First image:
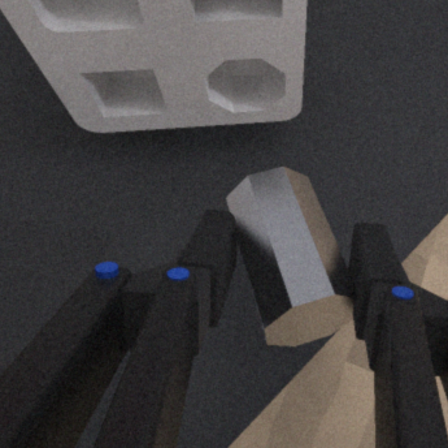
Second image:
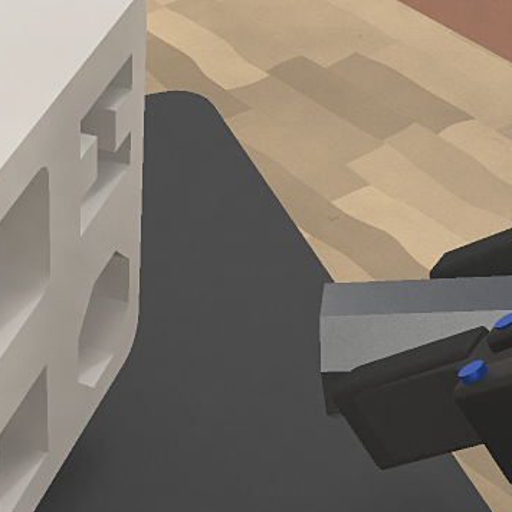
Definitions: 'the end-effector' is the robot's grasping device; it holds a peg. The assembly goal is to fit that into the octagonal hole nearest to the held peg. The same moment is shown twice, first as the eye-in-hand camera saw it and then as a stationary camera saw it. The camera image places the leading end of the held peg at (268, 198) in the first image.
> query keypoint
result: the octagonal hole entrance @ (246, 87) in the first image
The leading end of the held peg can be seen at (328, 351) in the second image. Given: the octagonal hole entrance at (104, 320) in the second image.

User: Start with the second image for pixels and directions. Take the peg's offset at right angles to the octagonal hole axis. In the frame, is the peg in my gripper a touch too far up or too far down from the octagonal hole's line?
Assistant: up
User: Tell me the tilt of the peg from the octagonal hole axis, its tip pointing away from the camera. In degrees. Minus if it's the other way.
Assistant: -1.8
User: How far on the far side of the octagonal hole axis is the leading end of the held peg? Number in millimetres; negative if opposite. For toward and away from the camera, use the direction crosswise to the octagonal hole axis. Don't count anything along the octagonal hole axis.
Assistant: +1.7
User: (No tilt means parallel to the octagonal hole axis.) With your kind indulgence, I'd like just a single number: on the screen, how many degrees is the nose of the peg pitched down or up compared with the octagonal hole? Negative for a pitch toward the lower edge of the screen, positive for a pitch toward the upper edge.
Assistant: -16.2°
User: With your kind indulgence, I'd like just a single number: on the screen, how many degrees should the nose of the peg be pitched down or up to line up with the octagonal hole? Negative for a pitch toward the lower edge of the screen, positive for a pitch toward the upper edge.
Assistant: +16.2°
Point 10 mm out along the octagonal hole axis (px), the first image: (247, 110)
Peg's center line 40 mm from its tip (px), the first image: (310, 314)
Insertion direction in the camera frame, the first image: [-0.10, -0.90, 0.42]
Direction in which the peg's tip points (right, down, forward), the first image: [-0.31, -0.77, 0.56]
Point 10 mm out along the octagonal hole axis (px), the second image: (150, 332)
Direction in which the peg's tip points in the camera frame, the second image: [-0.94, 0.03, 0.34]
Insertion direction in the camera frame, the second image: [-0.89, -0.25, 0.37]
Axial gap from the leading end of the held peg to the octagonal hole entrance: 45.2 mm
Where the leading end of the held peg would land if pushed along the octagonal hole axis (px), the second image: (113, 296)
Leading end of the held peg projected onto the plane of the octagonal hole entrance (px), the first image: (259, 81)
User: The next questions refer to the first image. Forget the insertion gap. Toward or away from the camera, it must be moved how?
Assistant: Away from the camera
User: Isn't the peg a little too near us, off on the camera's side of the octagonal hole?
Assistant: Yes
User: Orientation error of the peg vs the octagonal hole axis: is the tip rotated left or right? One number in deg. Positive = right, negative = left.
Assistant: -11.8
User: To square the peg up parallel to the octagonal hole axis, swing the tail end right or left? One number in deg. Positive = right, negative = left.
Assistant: -11.8
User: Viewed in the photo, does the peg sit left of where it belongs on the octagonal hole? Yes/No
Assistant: No
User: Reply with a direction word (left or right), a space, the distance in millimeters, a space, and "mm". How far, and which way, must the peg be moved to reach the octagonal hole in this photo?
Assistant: left 4.6 mm
